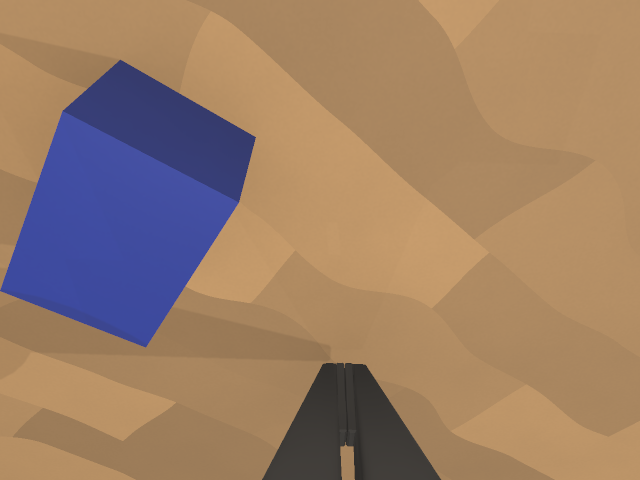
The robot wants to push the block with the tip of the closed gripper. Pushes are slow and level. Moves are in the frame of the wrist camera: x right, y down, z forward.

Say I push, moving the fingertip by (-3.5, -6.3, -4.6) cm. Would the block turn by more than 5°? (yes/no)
yes
